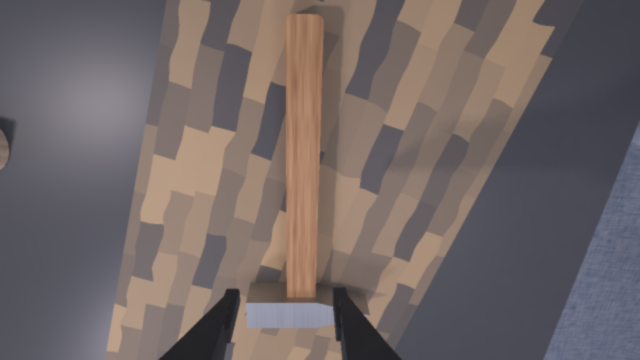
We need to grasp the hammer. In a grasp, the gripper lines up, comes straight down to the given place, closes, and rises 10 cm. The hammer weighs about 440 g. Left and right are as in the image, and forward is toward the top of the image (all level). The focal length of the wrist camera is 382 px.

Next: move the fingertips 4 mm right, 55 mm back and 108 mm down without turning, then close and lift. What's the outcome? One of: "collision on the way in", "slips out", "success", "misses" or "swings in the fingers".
success

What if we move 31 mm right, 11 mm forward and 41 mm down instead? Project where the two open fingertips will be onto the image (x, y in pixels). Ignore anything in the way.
[307, 228] and [383, 227]

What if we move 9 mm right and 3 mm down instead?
[261, 291] and [352, 289]

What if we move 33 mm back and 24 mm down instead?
[252, 315] and [328, 313]

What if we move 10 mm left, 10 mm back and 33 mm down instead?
[233, 270] and [310, 269]

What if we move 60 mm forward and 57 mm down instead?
[248, 133] and [327, 133]

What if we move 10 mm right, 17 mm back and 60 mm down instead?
[274, 252] and [342, 251]

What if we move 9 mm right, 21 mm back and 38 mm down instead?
[270, 279] and [344, 278]

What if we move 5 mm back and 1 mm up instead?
[240, 304] and [332, 303]
